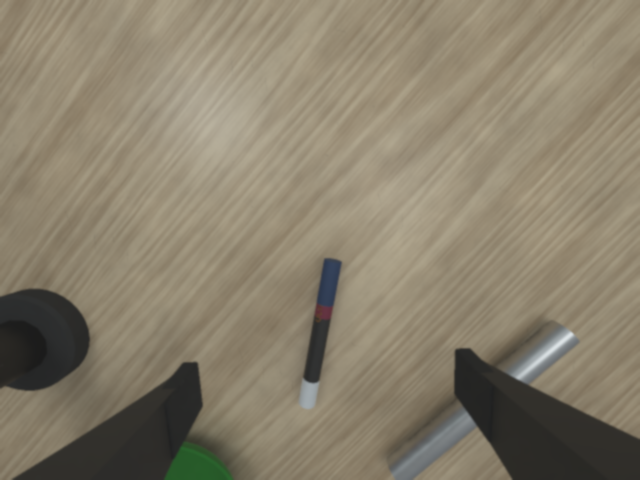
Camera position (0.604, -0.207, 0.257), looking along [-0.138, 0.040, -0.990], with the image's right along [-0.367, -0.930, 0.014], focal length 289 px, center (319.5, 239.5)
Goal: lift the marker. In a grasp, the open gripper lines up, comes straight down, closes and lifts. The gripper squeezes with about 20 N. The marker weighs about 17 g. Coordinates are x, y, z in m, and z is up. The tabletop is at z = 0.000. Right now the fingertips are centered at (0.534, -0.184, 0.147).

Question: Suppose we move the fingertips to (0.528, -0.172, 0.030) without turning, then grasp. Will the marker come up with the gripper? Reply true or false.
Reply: false

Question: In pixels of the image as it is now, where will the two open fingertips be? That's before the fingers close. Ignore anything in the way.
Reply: (246, 304) and (374, 298)
